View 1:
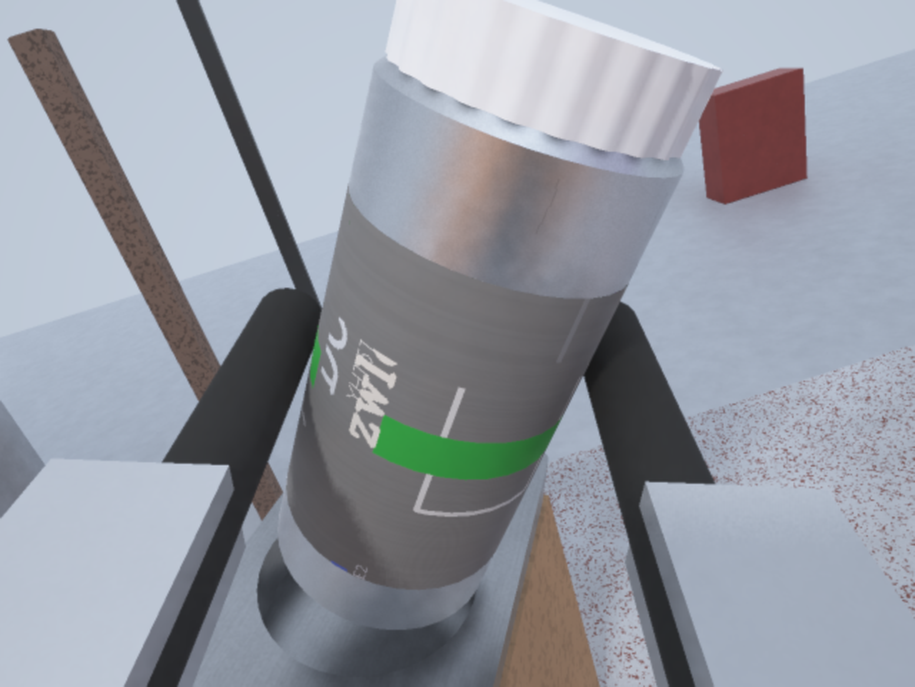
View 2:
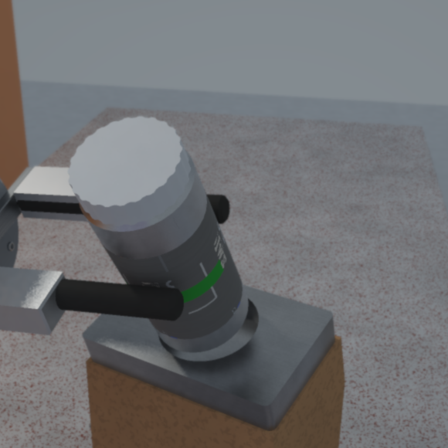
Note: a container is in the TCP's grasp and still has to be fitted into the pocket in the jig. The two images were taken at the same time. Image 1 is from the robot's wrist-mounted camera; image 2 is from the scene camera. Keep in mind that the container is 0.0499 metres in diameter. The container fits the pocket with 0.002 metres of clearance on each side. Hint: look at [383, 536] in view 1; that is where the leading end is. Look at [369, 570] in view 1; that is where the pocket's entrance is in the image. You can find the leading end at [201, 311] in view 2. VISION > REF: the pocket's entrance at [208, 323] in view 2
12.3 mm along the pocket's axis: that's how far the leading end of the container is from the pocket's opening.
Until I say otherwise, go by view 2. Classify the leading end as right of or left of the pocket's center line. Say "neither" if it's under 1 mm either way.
Left
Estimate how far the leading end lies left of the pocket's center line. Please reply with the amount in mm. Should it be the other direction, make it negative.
1.7
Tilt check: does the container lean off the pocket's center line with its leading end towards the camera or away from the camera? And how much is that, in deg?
13° away
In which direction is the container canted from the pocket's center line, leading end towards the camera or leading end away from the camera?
Away
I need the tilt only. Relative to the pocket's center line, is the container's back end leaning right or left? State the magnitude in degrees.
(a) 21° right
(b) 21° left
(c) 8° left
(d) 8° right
c
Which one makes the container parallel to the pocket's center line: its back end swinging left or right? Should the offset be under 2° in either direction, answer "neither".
Right
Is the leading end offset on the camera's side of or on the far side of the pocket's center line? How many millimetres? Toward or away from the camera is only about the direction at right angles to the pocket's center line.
3.5 mm to the camera's side
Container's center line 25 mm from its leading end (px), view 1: [409, 461]
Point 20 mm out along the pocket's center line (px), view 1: [366, 512]
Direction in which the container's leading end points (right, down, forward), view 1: [-0.28, 0.82, 0.51]
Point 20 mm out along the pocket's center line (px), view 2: [201, 295]
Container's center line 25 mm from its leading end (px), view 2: [188, 285]
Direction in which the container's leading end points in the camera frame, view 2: [0.20, 0.54, 0.82]
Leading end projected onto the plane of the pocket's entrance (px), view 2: [206, 328]
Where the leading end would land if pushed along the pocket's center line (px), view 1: [385, 570]
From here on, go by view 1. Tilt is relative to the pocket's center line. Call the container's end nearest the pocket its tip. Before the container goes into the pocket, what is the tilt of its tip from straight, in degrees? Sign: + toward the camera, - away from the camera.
-3°
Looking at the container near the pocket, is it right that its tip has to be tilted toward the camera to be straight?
Yes
